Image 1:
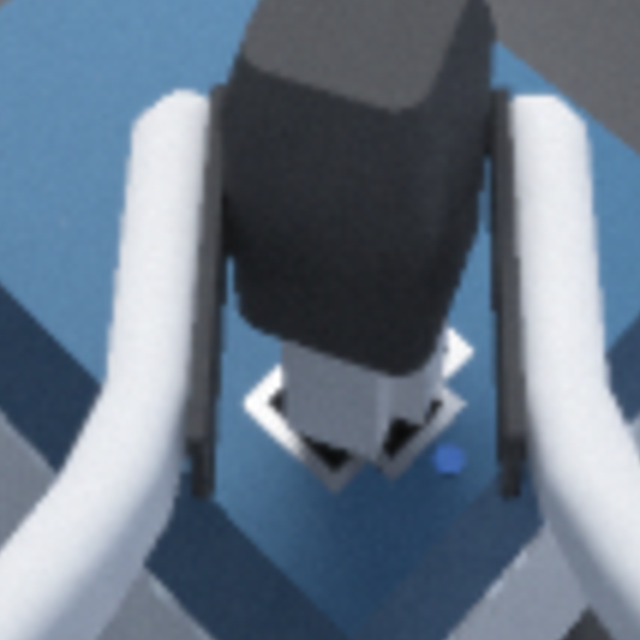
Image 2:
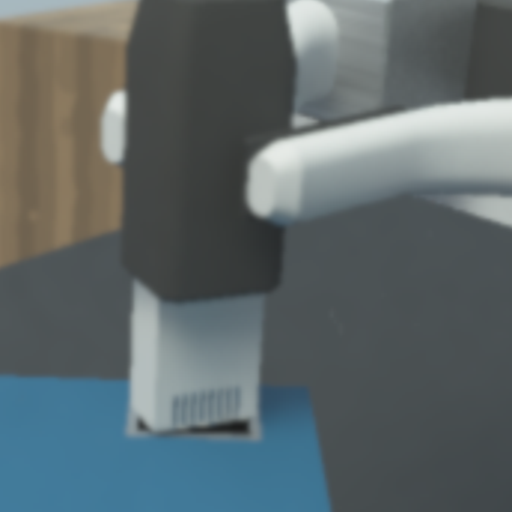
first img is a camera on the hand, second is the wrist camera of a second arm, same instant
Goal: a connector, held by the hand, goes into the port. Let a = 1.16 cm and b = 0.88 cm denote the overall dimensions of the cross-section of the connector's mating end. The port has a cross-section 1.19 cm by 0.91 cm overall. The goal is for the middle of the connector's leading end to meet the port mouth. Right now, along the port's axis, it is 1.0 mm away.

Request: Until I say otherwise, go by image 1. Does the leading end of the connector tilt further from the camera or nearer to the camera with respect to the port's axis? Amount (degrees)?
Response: nearer, 2°

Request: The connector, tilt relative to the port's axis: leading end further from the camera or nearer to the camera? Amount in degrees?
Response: nearer, 2°

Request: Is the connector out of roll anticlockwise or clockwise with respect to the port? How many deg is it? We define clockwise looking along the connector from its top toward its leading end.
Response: anticlockwise, 23°

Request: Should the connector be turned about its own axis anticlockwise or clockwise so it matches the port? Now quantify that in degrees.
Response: clockwise, 23°

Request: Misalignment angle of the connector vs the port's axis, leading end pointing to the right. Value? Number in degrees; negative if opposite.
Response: 3

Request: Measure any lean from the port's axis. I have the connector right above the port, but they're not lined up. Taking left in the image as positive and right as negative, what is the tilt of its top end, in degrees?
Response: 3°
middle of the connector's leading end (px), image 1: (360, 368)
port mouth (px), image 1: (358, 376)
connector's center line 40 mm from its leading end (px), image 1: (359, 38)
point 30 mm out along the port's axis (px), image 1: (379, 162)
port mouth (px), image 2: (193, 421)
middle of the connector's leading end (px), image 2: (192, 412)
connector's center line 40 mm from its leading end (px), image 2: (212, 21)
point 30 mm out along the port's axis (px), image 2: (206, 135)
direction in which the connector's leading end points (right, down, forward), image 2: [-0.02, 0.88, 0.48]
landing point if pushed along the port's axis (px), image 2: (192, 421)
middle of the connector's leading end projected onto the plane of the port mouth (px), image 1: (359, 374)
